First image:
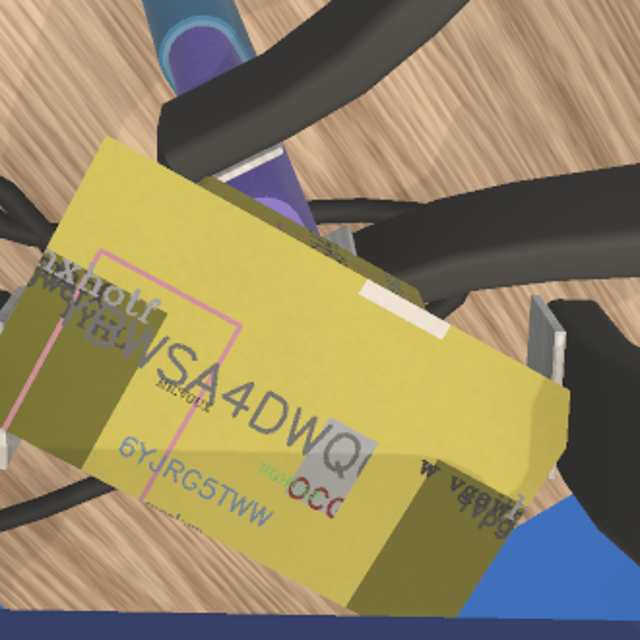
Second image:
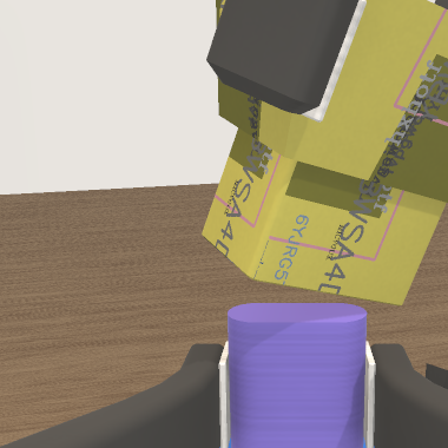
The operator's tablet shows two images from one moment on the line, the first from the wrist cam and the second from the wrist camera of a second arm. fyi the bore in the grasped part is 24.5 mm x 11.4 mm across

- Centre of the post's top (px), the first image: (283, 270)
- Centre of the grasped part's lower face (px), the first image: (279, 296)
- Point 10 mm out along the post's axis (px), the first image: (297, 309)
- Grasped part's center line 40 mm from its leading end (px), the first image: (277, 387)
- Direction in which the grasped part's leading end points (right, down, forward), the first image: [0.01, -0.26, 0.97]
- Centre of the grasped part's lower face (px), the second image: (303, 271)
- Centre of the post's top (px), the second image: (297, 312)
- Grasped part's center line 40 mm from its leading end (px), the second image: (393, 39)
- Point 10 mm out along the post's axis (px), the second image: (297, 255)
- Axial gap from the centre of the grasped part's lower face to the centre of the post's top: 6.9 mm
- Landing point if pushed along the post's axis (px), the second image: (303, 309)
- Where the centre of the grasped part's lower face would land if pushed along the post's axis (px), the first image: (270, 269)
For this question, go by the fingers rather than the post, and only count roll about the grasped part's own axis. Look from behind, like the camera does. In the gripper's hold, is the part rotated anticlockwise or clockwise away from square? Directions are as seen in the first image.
It's rotated clockwise by 28 degrees.
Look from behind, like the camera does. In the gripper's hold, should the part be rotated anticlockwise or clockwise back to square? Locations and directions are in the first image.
It should be rotated anticlockwise by 28 degrees.
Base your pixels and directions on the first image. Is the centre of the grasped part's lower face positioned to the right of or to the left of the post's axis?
Left
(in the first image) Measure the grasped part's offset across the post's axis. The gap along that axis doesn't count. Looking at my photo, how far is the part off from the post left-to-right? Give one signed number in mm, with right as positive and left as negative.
-1.7 mm
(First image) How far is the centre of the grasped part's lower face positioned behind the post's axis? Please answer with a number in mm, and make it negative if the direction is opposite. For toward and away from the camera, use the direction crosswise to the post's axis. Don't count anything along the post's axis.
-0.7
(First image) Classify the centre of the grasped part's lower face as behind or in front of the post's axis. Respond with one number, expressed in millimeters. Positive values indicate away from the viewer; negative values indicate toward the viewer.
-0.7
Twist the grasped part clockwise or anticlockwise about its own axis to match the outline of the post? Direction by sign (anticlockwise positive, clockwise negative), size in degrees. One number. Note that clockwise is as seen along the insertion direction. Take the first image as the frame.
-32
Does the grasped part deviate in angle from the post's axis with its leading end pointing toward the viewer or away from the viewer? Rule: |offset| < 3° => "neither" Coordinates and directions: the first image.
Away
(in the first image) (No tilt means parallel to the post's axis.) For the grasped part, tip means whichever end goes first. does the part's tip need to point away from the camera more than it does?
no
